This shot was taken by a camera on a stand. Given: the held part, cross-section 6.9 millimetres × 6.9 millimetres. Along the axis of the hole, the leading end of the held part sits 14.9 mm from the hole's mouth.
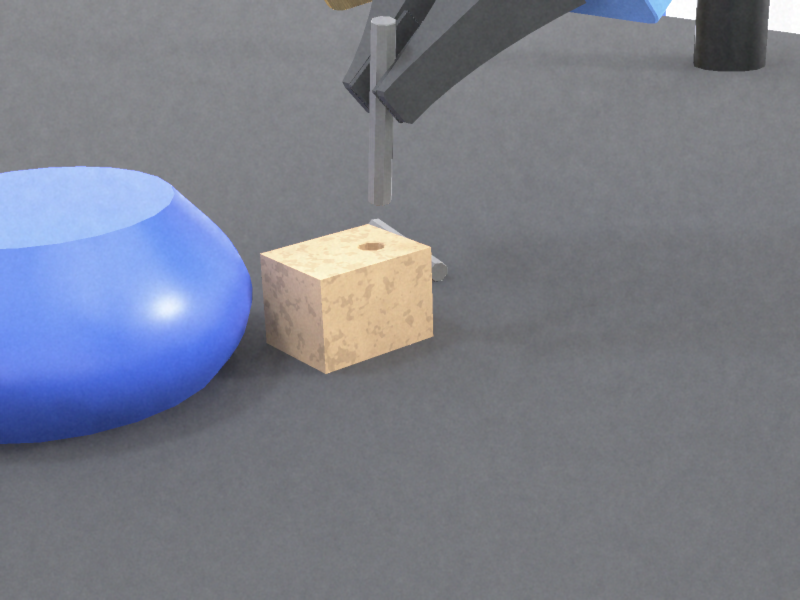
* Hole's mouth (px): (371, 246)
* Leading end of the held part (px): (379, 200)
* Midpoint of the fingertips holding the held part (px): (375, 105)
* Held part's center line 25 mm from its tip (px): (381, 125)
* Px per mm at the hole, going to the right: 3.2
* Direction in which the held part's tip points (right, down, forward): [-0.03, 0.84, 0.53]
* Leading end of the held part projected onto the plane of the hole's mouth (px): (381, 246)
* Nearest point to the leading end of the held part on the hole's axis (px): (369, 200)
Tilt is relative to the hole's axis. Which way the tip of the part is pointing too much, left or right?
It points too much to the left.
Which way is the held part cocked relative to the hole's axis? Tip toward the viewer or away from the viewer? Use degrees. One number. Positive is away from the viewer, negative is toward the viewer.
11
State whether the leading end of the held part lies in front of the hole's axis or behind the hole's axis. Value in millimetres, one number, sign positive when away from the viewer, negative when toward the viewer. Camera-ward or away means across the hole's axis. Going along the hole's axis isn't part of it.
-1
